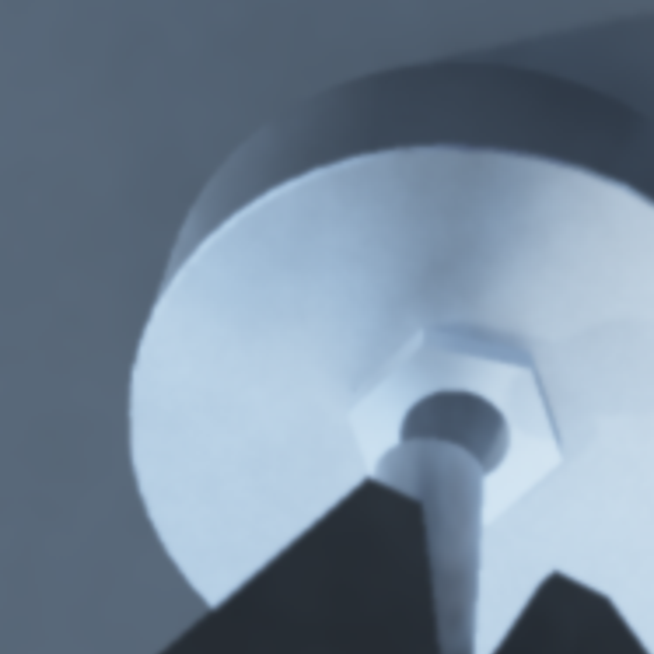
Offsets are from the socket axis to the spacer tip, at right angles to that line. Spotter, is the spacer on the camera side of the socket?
Yes

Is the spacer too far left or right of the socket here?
left

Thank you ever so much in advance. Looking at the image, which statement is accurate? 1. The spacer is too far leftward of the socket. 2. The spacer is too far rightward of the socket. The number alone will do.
1

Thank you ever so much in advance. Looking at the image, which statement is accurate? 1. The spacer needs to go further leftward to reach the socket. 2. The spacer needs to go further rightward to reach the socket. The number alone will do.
2

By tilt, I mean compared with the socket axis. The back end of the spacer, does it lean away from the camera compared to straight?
Yes
